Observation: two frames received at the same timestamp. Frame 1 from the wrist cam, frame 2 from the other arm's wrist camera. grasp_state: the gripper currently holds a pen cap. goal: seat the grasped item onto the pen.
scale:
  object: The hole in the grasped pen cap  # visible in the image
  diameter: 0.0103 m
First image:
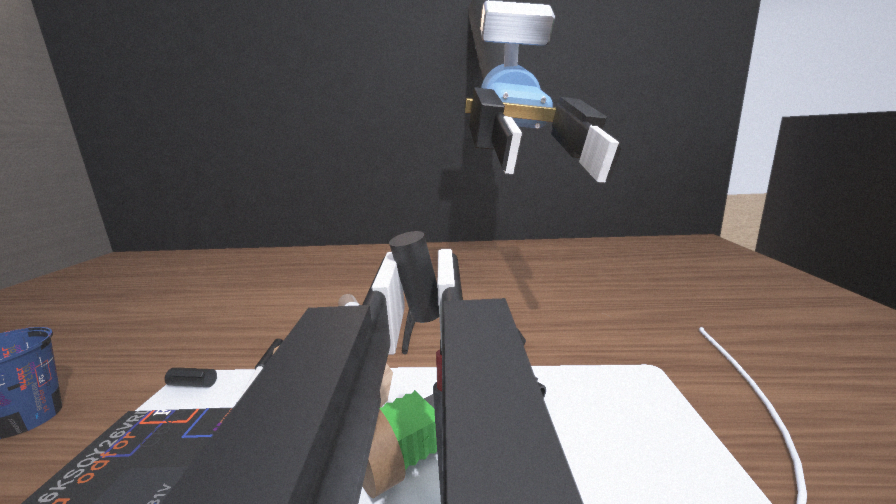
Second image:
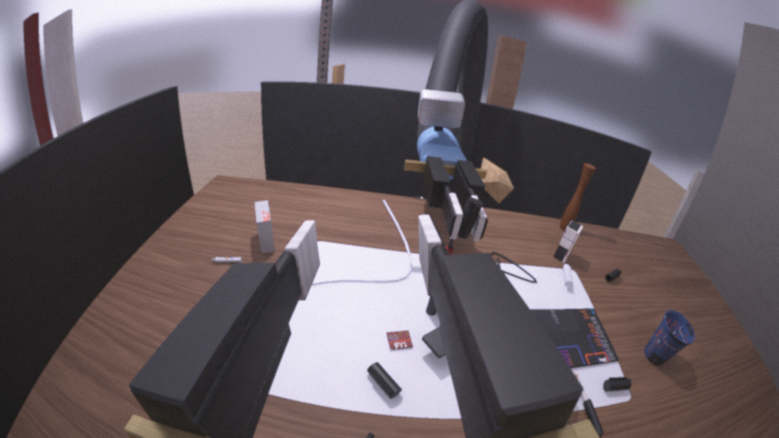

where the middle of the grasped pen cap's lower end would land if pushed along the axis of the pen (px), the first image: (428, 327)
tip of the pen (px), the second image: (452, 238)
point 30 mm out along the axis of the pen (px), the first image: (439, 263)
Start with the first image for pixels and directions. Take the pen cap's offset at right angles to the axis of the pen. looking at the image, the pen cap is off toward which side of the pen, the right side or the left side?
the left side
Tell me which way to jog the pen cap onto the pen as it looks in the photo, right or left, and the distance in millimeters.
Right, 6 millimeters
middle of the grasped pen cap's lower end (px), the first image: (427, 313)
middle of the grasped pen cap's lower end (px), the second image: (461, 234)
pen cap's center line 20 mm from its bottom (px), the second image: (469, 215)
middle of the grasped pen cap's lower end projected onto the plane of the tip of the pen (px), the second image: (459, 240)
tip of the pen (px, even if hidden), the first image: (443, 330)
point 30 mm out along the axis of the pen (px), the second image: (459, 210)
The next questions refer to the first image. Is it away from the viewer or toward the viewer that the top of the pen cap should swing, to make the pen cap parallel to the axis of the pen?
away
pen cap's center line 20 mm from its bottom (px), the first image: (416, 272)
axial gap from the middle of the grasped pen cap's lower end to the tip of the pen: 7 mm
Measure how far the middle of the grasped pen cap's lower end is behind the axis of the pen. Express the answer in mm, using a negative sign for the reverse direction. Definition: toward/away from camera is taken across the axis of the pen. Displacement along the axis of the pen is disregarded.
3
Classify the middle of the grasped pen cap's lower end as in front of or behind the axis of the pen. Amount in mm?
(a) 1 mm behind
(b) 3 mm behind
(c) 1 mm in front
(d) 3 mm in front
b
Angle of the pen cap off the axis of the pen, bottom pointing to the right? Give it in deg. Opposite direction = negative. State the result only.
10.1
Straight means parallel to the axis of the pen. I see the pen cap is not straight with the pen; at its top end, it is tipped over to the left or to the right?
It is tipped to the left.
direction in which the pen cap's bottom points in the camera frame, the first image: [0.22, 0.90, 0.39]
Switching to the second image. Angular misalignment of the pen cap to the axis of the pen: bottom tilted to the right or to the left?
left
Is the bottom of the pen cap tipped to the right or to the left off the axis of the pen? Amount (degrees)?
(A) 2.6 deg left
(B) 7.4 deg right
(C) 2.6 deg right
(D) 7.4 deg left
D
